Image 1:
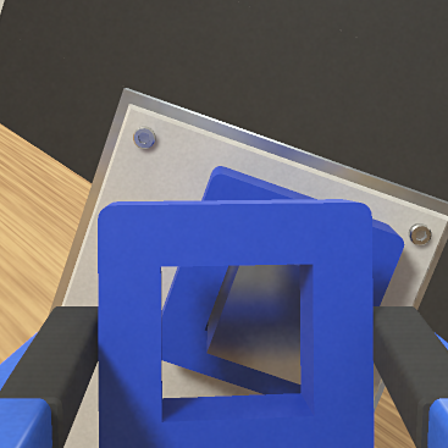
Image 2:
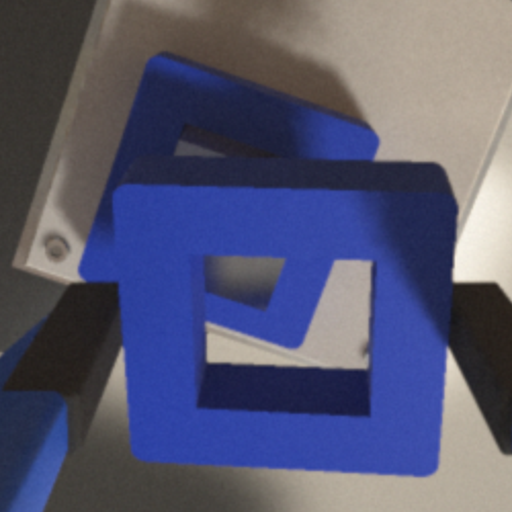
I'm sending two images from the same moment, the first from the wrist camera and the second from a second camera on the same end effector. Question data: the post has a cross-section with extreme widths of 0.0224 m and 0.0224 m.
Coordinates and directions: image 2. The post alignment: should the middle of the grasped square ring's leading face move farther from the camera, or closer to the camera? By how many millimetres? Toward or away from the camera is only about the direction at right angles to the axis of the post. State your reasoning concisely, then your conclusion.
Image 2: leading end at x=286, y=295, post at x=223, y=227
Image 1: leading end at x=231, y=325, post at x=280, y=319
Let g be the gap along the axis, d the offset away from image 2's camera, and s the offset to the right in image 2
s ≈ 10.0 mm
In image 2 it looks 7.9 mm out along the axis: 0.31 g + 0.94 d - 0.12 s = 7.9
In image 1 it looks -0.8 mm out along the axis: 0.4 g - 0.88 d - 0.25 s = -0.8
Solving: g = 14.8 mm, d = 4.8 mm
So: 4.8 mm closer
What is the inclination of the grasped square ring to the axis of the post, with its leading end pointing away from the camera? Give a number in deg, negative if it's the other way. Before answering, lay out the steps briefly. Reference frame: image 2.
If it were straight, the grasped square ring would be seen about 23° from end-on
It's seen about 32° from end-on
Its rear end leans 32 - 23 = 9° farther from the camera, so its leading end points closer to the camera
So: -9
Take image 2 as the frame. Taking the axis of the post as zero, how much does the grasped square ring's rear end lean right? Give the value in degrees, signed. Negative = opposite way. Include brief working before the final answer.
Leading end at x=286, y=295
10 mm back along its center line: x=282, y=338
If it were straight, that would be at x=288, y=326
The difference has a component of 5.6 px left
At about 7.73 px/mm, that's 5.6 / 7.73 = 0.7 mm
Its rear end leans asin(0.7 / 10) = 4° that way, so its leading end points right
So: -4
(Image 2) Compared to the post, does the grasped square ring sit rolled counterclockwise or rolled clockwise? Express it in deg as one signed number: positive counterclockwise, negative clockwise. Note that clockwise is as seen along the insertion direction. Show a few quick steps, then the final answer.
Across its leading end, its midline runs from x=139, y=290 to x=437, y=301
Matched to the post, that would run from x=145, y=246 to x=426, y=344
So it's rolled about 20° counterclockwise
So: +20
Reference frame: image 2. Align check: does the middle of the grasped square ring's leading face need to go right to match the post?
No
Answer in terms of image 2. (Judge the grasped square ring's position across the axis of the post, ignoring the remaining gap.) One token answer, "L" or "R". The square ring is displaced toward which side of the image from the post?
R
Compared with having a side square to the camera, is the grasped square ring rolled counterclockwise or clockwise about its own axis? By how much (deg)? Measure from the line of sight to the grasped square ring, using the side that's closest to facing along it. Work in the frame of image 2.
5° counterclockwise
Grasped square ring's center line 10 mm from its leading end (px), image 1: x=238, y=342
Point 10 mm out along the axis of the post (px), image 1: x=286, y=342
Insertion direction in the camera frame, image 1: [0.00, -0.15, 0.99]
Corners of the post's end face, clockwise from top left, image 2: x=179, y=139, x=313, y=186, x=265, y=312, x=135, y=268
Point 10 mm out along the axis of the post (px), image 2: x=219, y=248
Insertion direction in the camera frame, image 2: [0.00, -0.15, 0.99]
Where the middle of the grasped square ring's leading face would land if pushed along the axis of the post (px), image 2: x=284, y=258
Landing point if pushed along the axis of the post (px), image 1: x=230, y=293
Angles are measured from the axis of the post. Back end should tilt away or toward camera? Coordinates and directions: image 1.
away
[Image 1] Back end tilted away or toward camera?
toward
